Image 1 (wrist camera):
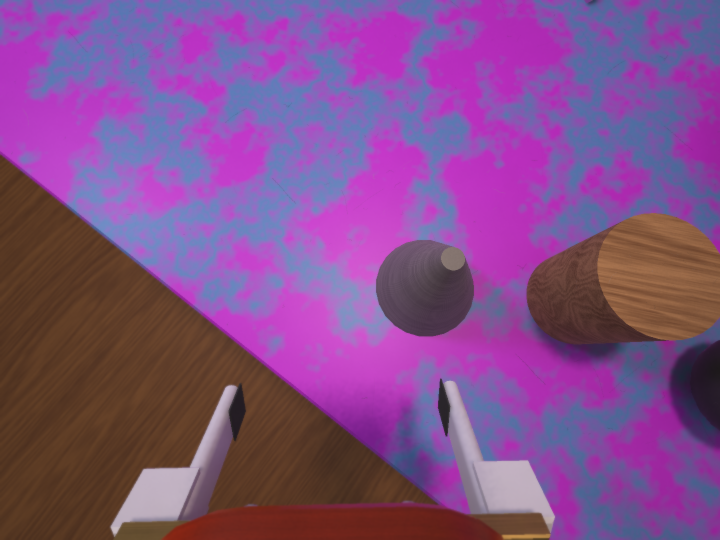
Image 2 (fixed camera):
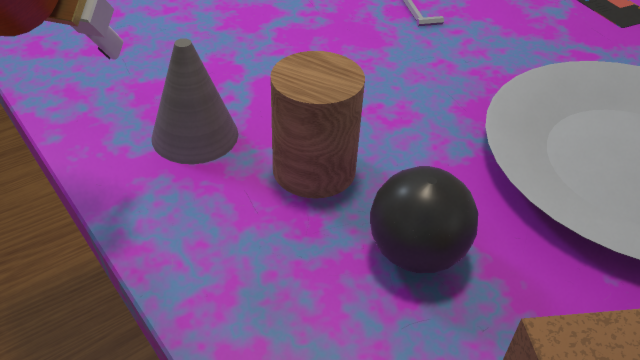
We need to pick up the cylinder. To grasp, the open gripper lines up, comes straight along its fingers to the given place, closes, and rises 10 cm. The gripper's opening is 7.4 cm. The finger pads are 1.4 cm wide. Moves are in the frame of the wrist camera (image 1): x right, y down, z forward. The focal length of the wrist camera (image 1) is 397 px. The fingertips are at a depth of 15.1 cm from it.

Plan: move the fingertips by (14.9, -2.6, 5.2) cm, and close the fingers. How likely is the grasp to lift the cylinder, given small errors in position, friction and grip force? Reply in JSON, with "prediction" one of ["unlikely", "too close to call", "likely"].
{"prediction": "likely"}
